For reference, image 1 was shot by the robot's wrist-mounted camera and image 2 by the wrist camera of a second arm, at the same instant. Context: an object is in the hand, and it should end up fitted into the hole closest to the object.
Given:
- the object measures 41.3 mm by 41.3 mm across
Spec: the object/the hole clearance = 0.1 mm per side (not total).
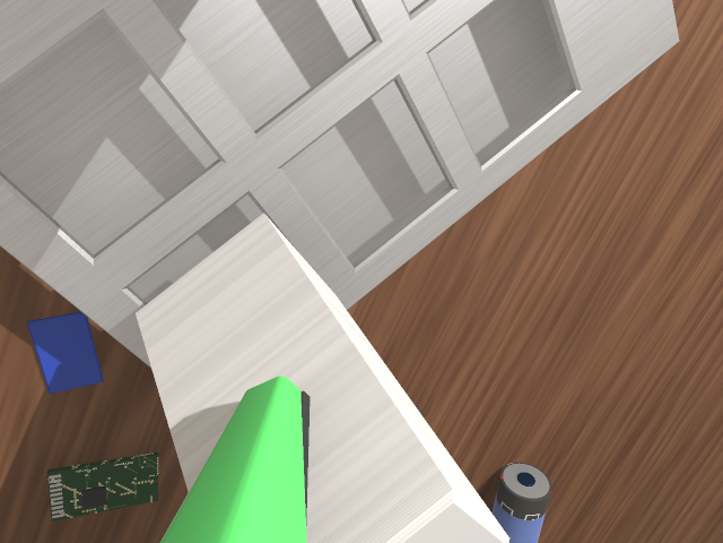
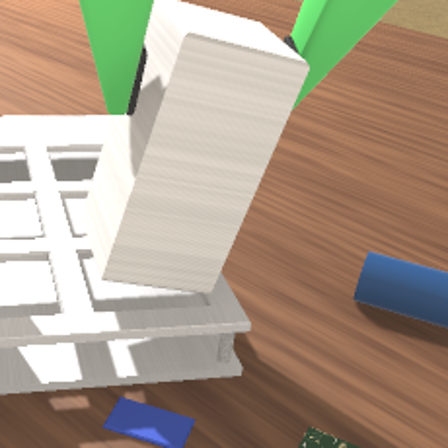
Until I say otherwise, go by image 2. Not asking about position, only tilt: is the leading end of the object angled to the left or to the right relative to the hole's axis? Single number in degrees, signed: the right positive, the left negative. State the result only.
-13

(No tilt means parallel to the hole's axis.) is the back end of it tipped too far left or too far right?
right

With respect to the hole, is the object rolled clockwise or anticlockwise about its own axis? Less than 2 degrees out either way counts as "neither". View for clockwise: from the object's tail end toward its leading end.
neither

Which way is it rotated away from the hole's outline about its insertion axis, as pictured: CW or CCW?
CCW

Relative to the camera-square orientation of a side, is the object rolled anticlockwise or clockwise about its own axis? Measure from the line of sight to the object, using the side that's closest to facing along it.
Anticlockwise

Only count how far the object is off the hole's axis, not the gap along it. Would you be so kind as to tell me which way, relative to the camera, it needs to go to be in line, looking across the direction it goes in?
Toward the camera

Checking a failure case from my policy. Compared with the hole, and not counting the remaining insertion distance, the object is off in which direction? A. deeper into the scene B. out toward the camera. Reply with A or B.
A
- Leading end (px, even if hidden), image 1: (244, 300)
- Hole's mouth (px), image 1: (235, 291)
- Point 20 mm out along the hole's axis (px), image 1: (250, 324)
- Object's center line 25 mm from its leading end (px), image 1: (275, 361)
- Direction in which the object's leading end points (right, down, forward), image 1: [-0.46, -0.57, 0.68]
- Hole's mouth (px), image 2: (141, 276)
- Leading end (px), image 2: (142, 256)
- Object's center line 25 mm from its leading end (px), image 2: (164, 197)
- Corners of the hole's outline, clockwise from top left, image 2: (78, 250), (180, 246), (211, 304), (95, 311)
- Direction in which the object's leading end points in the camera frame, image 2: [-0.28, 0.81, 0.52]
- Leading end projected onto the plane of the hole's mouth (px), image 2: (140, 274)
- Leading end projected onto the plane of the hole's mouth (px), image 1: (238, 288)

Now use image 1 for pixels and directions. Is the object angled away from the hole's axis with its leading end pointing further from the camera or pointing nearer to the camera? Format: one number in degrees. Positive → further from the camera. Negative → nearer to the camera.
-13

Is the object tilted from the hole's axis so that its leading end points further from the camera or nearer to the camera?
Nearer
